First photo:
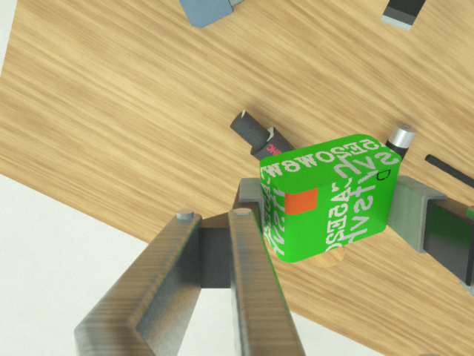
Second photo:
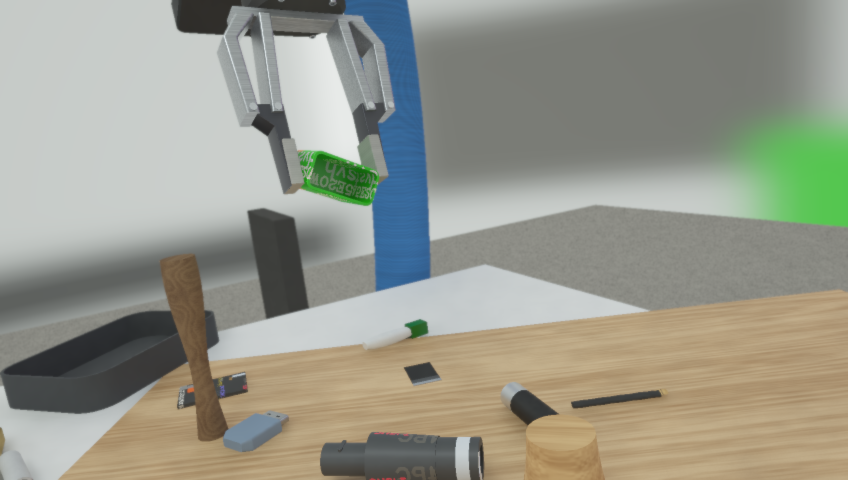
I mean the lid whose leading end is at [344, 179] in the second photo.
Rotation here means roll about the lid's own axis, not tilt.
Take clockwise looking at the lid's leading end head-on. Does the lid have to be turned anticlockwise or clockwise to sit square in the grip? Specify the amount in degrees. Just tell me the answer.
22° anticlockwise

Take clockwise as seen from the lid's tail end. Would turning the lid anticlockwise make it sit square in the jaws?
no
